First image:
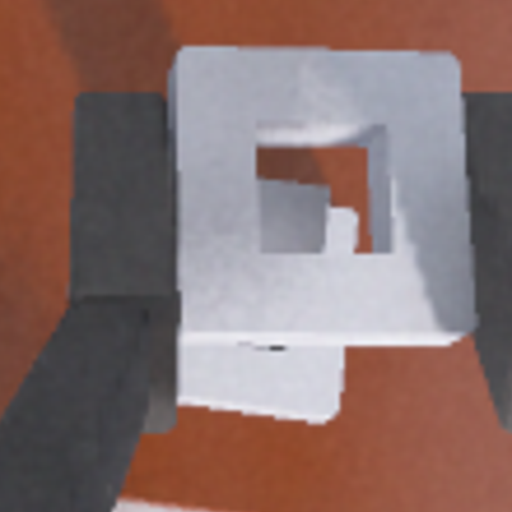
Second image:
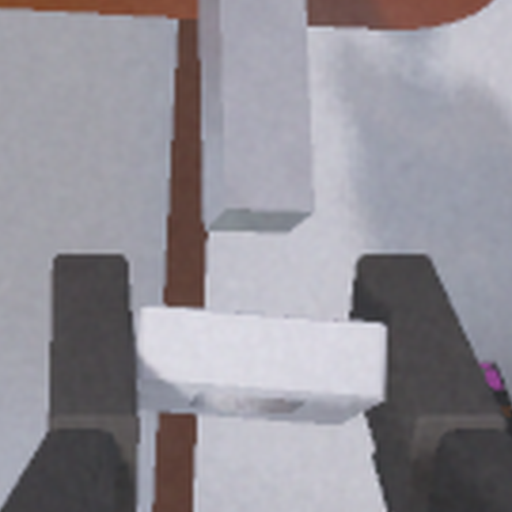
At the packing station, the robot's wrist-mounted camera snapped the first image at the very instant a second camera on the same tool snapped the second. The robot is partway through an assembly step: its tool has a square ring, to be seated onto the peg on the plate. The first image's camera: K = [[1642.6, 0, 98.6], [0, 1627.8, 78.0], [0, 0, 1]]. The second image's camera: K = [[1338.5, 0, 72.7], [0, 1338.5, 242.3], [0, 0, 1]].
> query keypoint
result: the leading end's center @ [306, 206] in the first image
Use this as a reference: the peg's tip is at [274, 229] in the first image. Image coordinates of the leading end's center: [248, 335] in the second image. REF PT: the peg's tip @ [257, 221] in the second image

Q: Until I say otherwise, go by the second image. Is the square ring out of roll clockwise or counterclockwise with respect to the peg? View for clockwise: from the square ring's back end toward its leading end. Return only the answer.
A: counterclockwise

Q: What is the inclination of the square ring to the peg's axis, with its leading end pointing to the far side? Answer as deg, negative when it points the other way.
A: 1

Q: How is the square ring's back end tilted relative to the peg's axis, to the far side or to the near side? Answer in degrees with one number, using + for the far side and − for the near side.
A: -1

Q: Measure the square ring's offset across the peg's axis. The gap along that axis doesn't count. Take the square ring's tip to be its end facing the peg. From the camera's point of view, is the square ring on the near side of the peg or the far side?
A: The near side.

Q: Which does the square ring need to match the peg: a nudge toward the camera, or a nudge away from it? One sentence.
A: It needs a nudge away from the camera.

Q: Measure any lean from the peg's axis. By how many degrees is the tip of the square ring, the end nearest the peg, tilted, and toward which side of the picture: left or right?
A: 4° to the right

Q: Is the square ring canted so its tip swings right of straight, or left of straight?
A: Right
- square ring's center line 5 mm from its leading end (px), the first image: [317, 194]
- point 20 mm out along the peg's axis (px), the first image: [297, 180]
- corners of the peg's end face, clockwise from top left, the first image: [229, 174], [330, 187], [320, 286], [217, 272]
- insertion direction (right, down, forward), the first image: [0.00, 0.31, 0.95]
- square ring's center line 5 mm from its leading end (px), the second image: [246, 378]
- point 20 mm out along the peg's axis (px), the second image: [263, 392]
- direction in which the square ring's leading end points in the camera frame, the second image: [0.08, -0.97, 0.24]
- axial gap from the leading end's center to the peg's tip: 0.014 m
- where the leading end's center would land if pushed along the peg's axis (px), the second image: [245, 219]
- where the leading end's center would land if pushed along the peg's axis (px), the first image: [290, 238]
